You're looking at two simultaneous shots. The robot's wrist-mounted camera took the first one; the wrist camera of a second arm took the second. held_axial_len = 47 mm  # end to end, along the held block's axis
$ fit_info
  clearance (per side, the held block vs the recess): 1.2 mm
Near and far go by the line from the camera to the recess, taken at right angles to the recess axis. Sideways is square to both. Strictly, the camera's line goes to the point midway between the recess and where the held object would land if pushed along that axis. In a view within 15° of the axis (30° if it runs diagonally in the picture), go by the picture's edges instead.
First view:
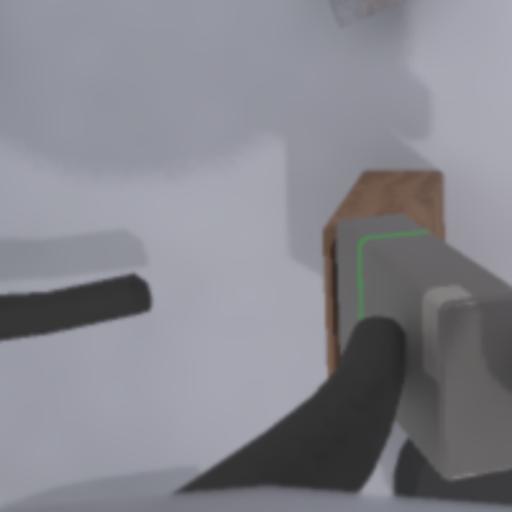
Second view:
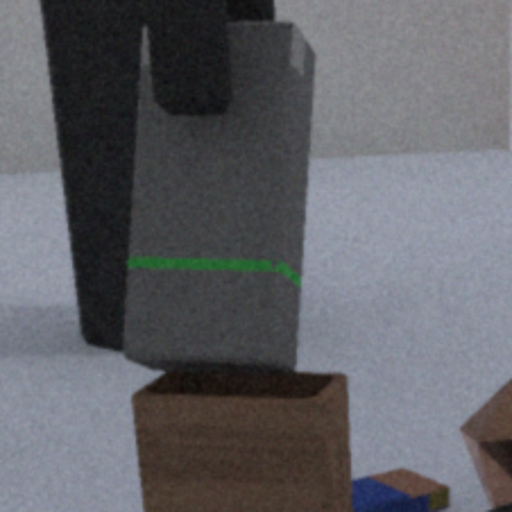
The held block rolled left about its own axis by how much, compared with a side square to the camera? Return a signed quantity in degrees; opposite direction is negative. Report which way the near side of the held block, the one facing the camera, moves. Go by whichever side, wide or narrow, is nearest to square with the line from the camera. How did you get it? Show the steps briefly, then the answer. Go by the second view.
Across its leading end, its midline runs from (139, 364) to (282, 370)
Square to the camera, that would run from (133, 360) to (285, 374)
So it's rolled about 20° left
Answer: +20
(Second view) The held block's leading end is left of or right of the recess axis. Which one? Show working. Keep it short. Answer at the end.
Leading end at (210, 367), recess at (241, 383)
Gap along the axis ≈ 2.2 mm
Pushed straight in, it lands at (211, 382)
Its miss has a component of 30.1 px left
Scale that way ≈ 7.03 px/mm
Offset = 30.1 / 7.03 = 4.3 mm
Answer: left
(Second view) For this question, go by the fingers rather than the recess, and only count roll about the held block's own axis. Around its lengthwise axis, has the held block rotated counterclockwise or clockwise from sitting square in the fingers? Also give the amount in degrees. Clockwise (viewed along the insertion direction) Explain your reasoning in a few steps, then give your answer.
Across its leading end, its midline runs from (139, 364) to (282, 370)
Square in the fingers, that would run from (139, 364) to (282, 370)
So it's rolled about 0°
Answer: 0 degrees
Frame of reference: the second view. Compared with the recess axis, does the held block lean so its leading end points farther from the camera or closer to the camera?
closer
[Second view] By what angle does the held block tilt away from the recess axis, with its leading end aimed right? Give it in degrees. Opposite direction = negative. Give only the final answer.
-8
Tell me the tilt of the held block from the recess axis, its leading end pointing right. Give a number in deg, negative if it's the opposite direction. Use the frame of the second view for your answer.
-8
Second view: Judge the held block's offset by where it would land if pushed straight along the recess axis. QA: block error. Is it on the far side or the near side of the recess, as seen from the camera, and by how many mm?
Far side, 1.4 mm
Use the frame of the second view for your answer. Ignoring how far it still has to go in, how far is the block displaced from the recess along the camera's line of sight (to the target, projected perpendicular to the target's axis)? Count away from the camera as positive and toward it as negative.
+1.4 mm
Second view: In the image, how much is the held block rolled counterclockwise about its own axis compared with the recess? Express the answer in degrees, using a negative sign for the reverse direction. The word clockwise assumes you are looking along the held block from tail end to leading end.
0
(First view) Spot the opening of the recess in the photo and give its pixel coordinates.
(376, 309)
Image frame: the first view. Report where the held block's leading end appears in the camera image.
(373, 286)
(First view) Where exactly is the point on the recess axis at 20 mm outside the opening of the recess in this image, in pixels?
(360, 351)
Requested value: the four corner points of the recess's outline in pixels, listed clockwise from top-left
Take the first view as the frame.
(330, 233), (418, 233), (421, 384), (335, 384)
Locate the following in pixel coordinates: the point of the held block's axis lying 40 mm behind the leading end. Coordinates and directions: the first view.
(463, 368)
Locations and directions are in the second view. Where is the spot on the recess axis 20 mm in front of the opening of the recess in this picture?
(231, 241)
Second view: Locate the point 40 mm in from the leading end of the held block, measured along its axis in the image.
(227, 89)
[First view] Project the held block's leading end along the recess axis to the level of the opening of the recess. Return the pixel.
(374, 282)
